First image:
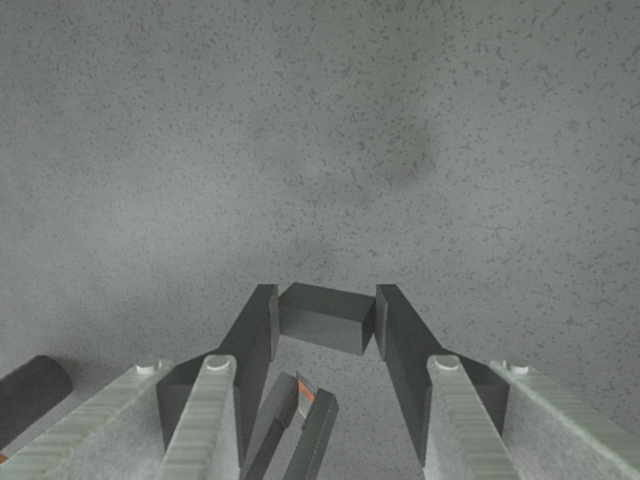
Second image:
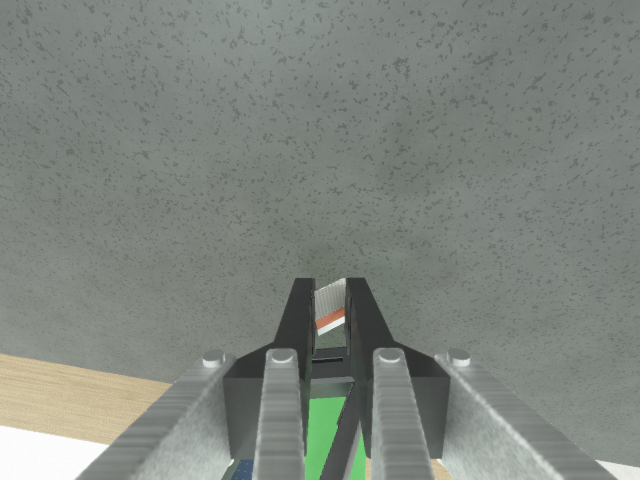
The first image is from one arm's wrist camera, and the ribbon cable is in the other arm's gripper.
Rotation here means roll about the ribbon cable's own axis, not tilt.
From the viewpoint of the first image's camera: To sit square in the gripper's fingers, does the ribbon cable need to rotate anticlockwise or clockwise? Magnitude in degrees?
anticlockwise, 27°

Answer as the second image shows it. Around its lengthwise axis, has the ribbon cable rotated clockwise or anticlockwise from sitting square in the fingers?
anticlockwise

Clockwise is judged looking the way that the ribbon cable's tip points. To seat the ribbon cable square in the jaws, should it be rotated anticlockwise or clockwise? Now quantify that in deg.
clockwise, 27°

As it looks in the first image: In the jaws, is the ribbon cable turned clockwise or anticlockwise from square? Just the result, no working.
clockwise
